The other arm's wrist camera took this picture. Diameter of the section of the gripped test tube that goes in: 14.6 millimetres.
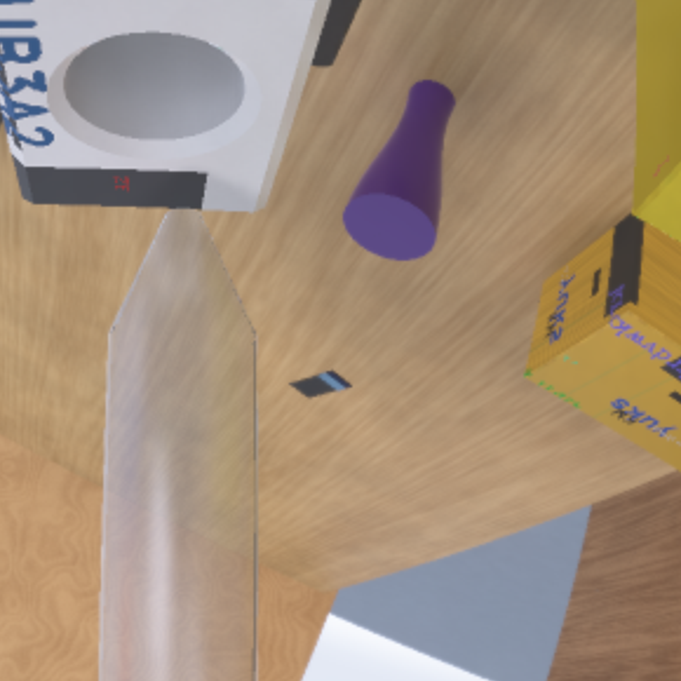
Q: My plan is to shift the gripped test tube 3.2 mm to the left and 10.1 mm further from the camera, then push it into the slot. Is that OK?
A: No. That move goes the wrong way. Tilt the gripped test tube's tail end 3 degrees nearer to the camera, pivoting on its tip. Shift the gripped test tube 3.2 mm to the left and 10.1 mm nearer to the camera. Then slide it straight in.
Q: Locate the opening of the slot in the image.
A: [153, 102]
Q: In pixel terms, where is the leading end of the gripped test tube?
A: [183, 215]
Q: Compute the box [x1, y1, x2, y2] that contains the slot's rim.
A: [62, 43, 245, 151]
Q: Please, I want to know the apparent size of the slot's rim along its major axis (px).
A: 184 px
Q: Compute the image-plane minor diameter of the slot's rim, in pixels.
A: 108 px
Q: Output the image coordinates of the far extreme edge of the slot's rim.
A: [154, 151]
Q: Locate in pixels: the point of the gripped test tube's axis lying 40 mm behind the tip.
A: [178, 615]
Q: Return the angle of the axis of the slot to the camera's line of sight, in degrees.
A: 54 degrees
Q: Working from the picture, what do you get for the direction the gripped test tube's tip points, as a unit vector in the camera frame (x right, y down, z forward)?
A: [0.02, -0.95, 0.30]
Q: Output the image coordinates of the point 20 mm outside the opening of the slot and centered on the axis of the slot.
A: [147, 293]
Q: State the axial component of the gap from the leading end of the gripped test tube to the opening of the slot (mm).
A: 7.0 mm
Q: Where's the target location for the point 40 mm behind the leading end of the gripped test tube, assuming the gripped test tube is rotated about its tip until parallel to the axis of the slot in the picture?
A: [176, 616]
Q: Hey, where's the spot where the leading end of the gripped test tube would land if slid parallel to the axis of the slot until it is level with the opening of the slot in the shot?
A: [184, 158]
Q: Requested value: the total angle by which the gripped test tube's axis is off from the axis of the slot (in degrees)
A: 3 degrees
